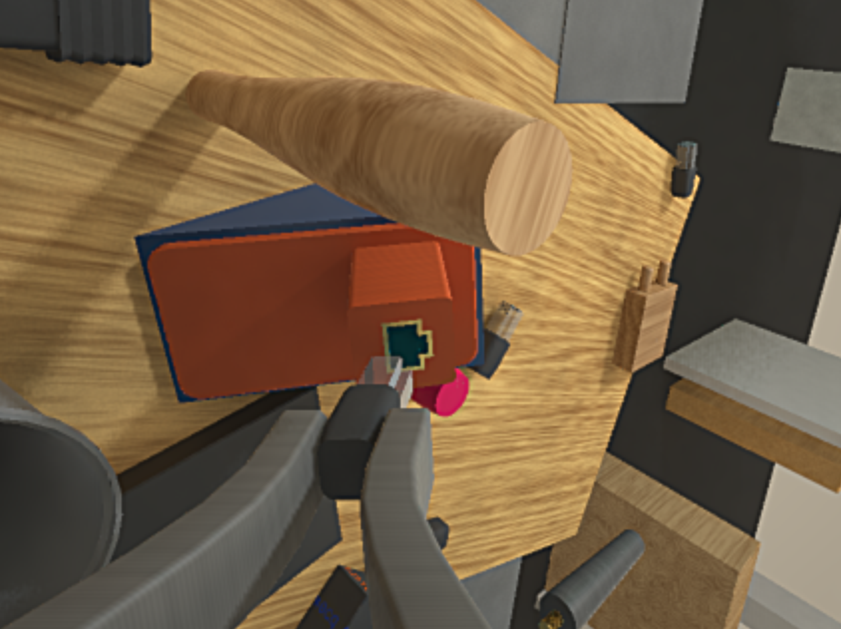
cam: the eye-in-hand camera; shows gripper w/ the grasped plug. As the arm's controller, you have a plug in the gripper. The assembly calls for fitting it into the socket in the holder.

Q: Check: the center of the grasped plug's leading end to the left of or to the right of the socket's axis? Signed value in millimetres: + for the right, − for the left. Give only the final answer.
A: -4
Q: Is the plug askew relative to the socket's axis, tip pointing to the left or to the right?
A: Right
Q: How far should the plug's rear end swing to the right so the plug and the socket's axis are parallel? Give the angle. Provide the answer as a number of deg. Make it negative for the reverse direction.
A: 12
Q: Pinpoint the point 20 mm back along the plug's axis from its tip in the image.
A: x=367, y=427
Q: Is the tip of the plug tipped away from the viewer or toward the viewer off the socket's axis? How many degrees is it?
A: 11° away
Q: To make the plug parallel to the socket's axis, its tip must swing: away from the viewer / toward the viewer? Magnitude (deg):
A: 11° toward
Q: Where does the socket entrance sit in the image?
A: x=403, y=346
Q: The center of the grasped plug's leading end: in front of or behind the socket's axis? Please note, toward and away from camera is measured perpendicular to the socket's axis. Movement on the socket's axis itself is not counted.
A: Behind
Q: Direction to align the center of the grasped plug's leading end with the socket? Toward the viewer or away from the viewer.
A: Toward
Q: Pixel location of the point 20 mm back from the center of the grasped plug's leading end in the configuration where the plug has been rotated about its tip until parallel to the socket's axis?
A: x=390, y=442
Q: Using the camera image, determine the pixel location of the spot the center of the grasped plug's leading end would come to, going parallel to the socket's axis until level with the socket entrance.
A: x=387, y=359
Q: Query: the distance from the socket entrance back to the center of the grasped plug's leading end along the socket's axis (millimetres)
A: 8
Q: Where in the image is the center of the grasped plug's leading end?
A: x=388, y=379
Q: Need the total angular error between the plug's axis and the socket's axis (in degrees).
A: 16
